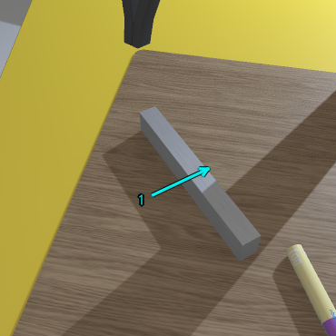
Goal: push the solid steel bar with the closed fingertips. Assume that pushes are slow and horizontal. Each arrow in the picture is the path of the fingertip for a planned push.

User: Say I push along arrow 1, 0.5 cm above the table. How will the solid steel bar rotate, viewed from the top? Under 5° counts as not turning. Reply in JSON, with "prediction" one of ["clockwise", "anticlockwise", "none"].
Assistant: {"prediction": "clockwise"}
